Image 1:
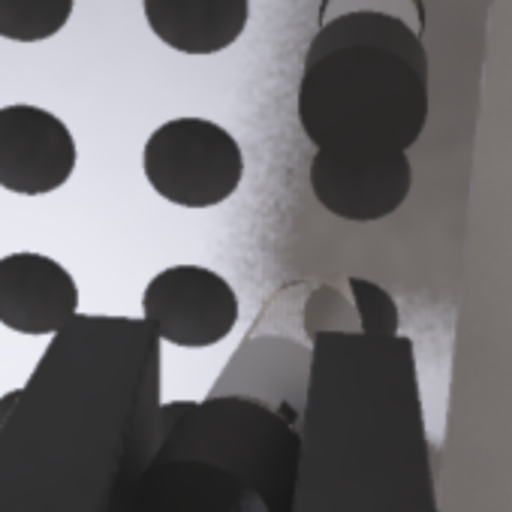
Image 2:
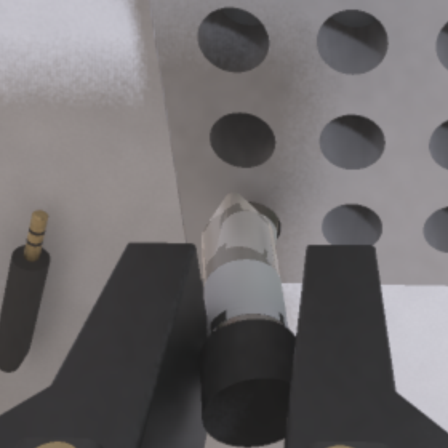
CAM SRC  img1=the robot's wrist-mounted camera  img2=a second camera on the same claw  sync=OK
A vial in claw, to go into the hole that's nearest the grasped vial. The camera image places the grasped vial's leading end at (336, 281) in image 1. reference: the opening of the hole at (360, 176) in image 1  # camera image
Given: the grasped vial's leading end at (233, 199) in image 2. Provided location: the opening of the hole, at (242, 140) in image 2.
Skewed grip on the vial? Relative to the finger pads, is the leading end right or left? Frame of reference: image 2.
Left
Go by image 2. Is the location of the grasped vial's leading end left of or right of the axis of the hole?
Right
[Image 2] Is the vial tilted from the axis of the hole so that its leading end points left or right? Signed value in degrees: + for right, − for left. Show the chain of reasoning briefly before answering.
Leading end at (233, 199)
30 mm back along its center line: (250, 359)
If it were straight, that would be at (194, 360)
The difference has a component of 54.0 px right
At about 8.97 px/mm, that's 54.0 / 8.97 = 6.0 mm
Its rear end leans asin(6.0 / 30) = 12° that way, so its leading end points left
Final answer: -12
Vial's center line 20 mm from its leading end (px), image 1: (273, 396)
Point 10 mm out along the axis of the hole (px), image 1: (356, 221)
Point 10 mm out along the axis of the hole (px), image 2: (233, 177)
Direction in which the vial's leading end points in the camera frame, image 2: [-0.19, -0.60, 0.78]
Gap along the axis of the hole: 18.2 mm
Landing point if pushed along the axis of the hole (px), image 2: (250, 130)
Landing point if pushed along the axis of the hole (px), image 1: (346, 192)
